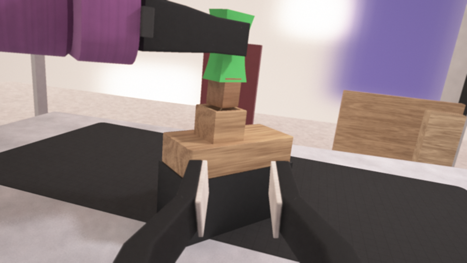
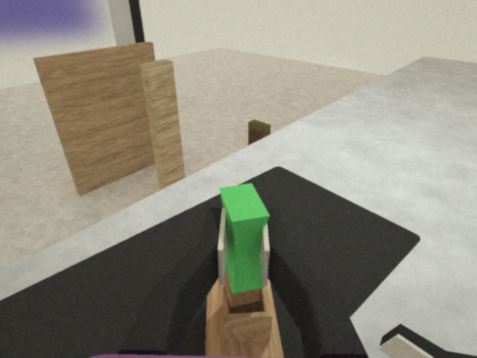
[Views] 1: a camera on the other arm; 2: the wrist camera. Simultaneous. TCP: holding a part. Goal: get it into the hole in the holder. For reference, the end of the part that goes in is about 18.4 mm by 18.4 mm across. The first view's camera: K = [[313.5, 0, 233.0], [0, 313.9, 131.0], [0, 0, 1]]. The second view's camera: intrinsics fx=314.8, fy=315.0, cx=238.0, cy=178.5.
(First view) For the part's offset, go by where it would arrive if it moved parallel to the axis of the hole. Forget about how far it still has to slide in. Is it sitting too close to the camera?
No
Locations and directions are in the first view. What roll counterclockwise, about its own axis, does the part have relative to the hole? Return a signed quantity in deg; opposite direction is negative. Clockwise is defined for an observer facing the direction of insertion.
11
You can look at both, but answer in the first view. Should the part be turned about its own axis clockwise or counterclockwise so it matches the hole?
clockwise
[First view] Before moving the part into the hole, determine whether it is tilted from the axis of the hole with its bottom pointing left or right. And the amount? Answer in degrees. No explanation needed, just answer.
1° left
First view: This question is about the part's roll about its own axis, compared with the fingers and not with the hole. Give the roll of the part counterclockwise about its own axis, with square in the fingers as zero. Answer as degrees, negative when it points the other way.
16
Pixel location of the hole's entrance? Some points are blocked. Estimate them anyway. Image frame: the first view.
[221, 107]
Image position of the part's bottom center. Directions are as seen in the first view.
[222, 105]
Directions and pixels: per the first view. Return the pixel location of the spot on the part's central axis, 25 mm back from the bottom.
[225, 74]
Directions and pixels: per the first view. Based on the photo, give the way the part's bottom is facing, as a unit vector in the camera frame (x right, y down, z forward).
[-0.12, 0.96, 0.26]
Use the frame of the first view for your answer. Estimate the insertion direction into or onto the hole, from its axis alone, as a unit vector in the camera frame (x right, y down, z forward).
[-0.10, 0.96, 0.26]
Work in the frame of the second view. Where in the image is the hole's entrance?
[245, 296]
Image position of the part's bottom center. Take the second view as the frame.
[241, 292]
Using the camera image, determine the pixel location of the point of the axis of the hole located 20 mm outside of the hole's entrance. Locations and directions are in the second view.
[246, 275]
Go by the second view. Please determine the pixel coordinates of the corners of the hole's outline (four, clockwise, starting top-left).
[228, 284], [260, 282], [264, 310], [229, 312]
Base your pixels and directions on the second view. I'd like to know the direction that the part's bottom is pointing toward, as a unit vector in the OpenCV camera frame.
[0.00, 0.86, 0.51]
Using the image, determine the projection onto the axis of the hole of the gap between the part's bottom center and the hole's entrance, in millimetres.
1.0
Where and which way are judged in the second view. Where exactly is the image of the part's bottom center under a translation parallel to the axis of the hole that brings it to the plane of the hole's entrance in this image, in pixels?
[241, 293]
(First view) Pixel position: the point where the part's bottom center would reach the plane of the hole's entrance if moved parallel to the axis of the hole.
[222, 106]
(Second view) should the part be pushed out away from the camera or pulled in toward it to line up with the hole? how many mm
pulled in toward the camera, 2.3 mm
